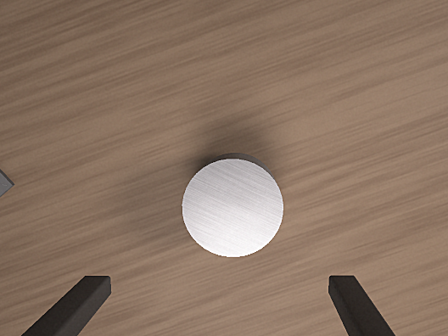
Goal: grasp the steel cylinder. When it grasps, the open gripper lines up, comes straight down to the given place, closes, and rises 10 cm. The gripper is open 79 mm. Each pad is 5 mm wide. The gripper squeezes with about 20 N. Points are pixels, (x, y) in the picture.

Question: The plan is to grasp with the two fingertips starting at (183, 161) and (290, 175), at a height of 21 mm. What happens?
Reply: It slips out as the fingers close.
